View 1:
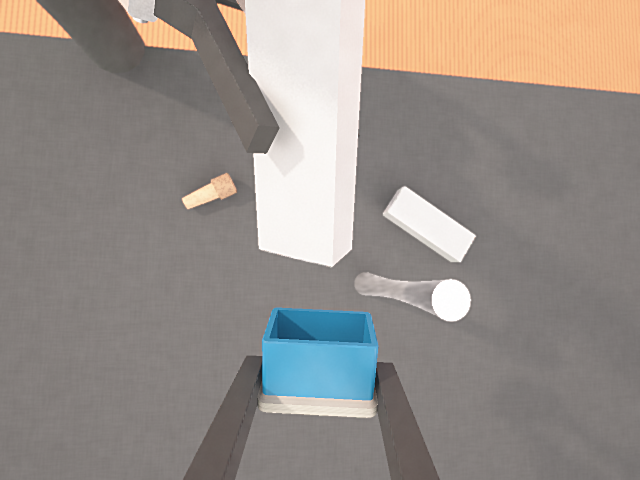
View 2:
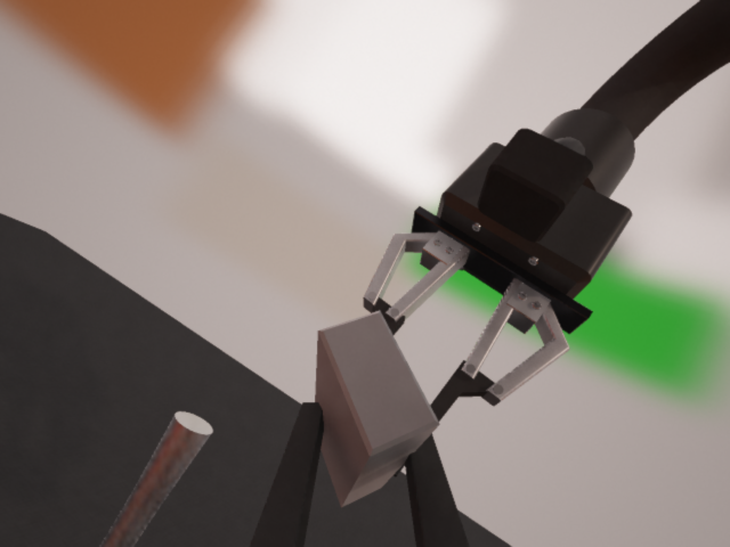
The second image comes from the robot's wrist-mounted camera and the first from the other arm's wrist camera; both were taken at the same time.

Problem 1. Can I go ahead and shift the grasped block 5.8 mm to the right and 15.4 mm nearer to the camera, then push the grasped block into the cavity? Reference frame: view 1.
No. Tilt the grasped block's back end 5° further from the camera, pivoting on its tip. Twist it 26° anticlockwise, as seen from its back end. Then make that move, and push it straight in.
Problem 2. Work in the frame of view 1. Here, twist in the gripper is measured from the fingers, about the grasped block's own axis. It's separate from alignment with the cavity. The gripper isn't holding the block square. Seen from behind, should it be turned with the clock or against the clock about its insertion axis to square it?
It should be turned with the clock.
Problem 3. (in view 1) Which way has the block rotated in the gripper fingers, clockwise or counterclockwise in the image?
Counterclockwise
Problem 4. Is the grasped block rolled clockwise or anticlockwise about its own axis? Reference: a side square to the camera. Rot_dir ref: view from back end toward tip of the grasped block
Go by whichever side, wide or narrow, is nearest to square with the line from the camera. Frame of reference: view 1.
Clockwise
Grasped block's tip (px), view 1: (305, 251)
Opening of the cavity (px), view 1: (320, 325)
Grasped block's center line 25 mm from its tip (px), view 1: (305, 176)
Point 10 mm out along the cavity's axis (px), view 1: (322, 295)
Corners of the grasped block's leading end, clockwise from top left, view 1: (262, 250), (284, 238), (348, 252), (330, 267)
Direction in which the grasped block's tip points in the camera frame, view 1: [-0.01, 0.93, 0.37]
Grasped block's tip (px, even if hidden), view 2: (346, 457)
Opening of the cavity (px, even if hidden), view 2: (359, 423)
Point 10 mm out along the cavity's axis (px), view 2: (360, 418)
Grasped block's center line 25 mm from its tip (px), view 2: (352, 439)
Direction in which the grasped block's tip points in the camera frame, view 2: [-0.12, 0.60, 0.79]
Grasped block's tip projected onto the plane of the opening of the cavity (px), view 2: (346, 465)
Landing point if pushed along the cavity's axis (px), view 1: (304, 301)
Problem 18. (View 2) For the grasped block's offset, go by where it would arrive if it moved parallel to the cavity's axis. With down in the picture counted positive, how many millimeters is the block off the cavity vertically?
15.7 mm
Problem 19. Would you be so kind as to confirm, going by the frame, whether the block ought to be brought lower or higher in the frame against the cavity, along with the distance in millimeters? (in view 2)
Higher, 15.7 mm
